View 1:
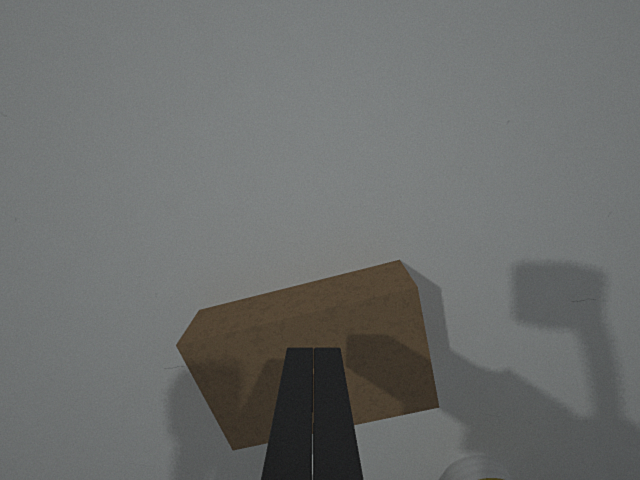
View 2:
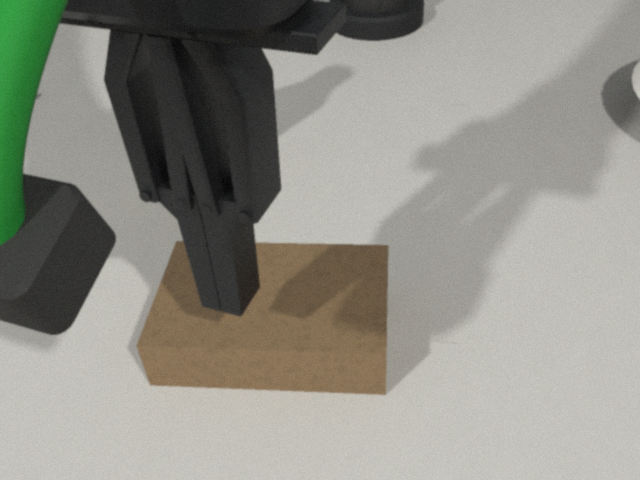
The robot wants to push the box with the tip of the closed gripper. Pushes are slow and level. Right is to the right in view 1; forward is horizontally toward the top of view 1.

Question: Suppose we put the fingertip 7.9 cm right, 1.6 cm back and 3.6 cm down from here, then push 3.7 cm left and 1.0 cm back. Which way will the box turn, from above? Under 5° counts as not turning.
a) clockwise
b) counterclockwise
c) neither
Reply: c
